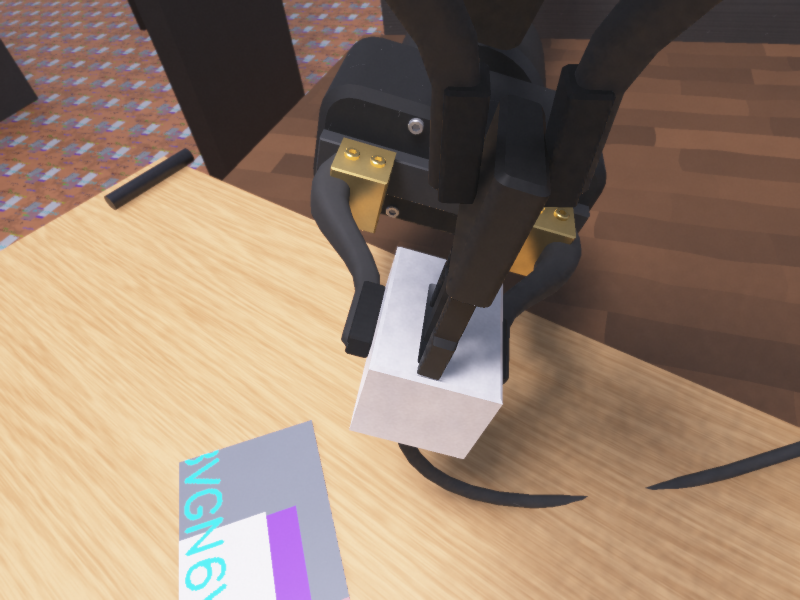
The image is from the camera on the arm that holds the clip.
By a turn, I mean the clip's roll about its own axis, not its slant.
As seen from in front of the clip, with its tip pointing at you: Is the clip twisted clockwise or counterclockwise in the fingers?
Counterclockwise

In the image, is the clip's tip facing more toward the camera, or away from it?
Away

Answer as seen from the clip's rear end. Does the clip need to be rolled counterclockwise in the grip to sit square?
Yes

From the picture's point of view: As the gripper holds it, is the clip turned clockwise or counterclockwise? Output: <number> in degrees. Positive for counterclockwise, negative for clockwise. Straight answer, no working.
-6

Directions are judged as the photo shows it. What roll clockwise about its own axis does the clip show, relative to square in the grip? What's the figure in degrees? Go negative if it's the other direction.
6
